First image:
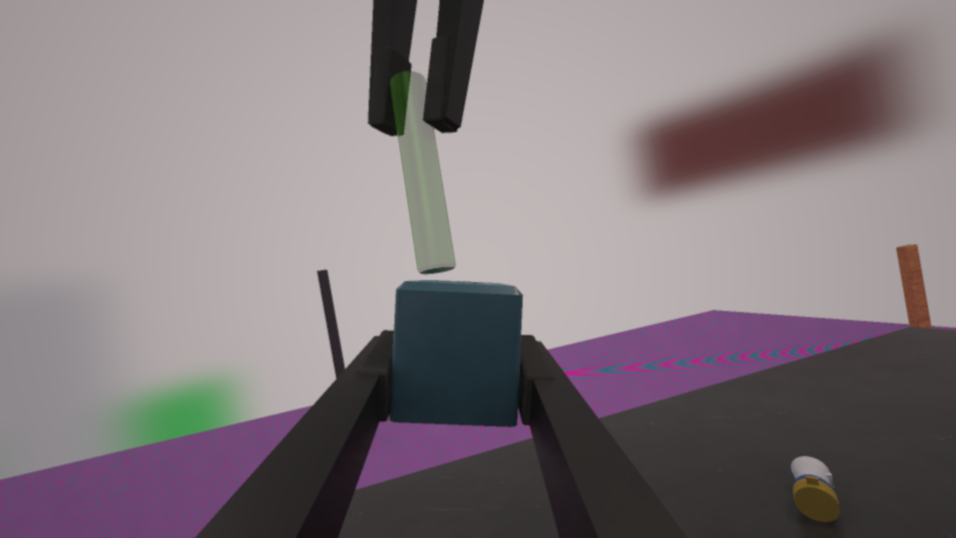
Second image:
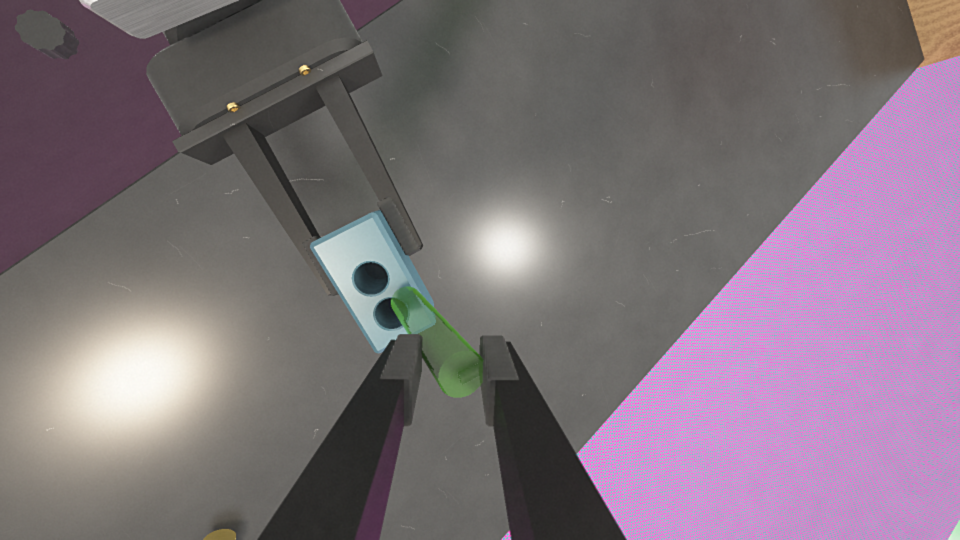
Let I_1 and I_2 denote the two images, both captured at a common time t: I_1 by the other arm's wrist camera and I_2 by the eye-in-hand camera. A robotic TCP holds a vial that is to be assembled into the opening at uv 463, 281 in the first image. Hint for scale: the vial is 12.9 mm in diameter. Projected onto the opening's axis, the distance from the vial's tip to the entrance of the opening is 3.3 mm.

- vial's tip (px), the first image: (437, 270)
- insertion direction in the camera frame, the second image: [-0.15, -0.20, 0.97]
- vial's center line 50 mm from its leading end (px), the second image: (441, 346)
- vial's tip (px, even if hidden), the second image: (406, 300)
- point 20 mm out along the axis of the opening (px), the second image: (387, 330)
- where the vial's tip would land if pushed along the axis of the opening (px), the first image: (436, 280)
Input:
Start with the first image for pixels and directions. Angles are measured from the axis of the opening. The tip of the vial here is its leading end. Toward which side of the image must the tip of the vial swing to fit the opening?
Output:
Left
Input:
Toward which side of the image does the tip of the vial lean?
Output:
Right
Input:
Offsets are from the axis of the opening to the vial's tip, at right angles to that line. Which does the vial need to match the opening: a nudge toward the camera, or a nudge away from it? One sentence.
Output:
It needs a nudge away from the camera.
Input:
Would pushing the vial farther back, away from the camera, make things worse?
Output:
No
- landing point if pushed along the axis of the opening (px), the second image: (406, 298)
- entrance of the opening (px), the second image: (391, 314)
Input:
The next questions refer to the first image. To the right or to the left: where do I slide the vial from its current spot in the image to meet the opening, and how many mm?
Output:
To the right, 9 mm
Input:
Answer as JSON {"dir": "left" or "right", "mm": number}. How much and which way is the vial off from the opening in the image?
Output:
{"dir": "left", "mm": 9}
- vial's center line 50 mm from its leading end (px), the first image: (415, 131)
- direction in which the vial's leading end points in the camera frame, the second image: [-0.38, -0.21, 0.90]
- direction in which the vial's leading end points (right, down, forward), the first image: [0.17, 0.98, -0.13]
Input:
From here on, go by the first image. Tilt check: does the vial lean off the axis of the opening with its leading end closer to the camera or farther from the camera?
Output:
closer
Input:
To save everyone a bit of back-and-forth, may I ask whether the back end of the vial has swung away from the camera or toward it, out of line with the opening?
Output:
Away
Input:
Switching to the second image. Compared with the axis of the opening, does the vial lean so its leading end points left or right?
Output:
left
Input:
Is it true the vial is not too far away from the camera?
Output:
Yes
